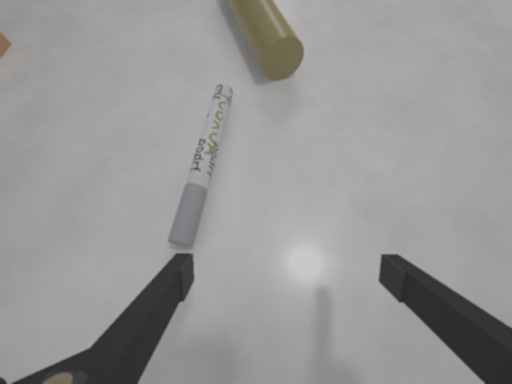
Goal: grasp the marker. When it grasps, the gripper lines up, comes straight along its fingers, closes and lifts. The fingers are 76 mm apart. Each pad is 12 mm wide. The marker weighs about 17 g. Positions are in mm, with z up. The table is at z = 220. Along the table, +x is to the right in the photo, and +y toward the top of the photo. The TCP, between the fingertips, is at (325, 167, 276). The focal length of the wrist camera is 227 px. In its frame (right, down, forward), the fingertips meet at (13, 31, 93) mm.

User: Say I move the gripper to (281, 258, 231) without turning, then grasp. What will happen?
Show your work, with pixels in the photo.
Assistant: Open fingertips: (165, 150) and (264, 151)
Their height above the table: 11 mm
Way in: clear.
The fingers overlap it by 11 mm from their tips.
Width at the pads: 16 mm
Once gripped, the pads press on it about 5° from head-on.
Weight: about 17 g
Center of mass: (206, 154)
The pads can hold that.
Answer: It's held firmly, and lifts cleanly.

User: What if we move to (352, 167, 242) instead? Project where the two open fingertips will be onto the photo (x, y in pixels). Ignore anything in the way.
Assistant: (258, 275) and (397, 276)

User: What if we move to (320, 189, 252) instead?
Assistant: (200, 229) and (339, 230)
